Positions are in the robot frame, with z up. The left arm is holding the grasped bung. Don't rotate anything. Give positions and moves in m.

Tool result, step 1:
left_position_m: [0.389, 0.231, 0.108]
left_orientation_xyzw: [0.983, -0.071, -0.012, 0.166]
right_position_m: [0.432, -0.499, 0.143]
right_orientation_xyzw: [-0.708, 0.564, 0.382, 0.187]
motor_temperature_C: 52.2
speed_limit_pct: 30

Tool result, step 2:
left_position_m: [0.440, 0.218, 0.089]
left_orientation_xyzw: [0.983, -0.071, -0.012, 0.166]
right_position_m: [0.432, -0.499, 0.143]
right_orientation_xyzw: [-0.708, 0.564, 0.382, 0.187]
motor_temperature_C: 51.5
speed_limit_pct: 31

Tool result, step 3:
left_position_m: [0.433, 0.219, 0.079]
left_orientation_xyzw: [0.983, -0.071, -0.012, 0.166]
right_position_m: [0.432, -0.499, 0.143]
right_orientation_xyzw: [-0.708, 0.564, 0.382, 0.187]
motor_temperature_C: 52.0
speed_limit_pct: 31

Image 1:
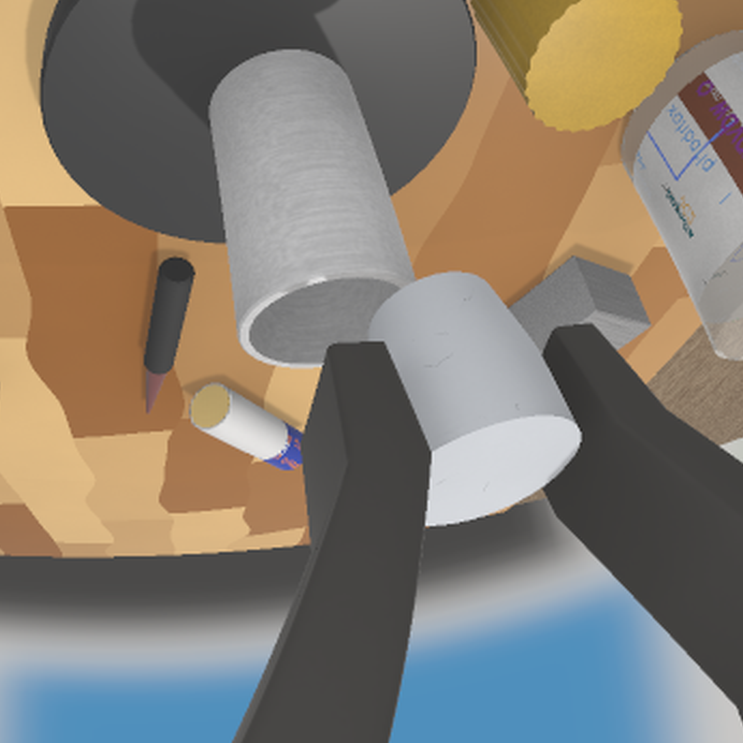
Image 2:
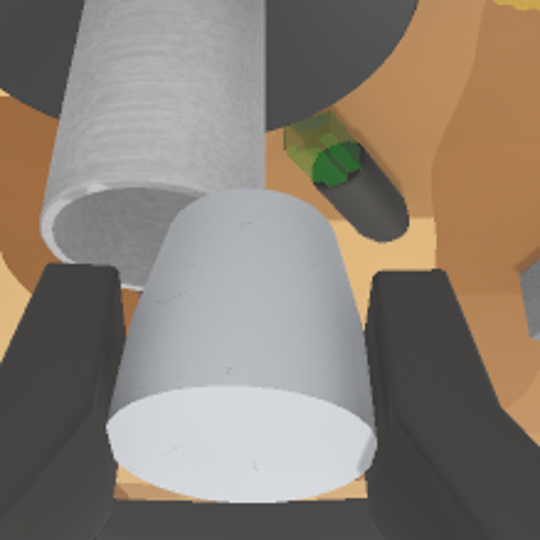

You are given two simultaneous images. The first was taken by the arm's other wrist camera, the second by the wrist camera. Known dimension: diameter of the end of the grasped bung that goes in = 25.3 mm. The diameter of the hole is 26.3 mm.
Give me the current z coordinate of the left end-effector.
0.079 m
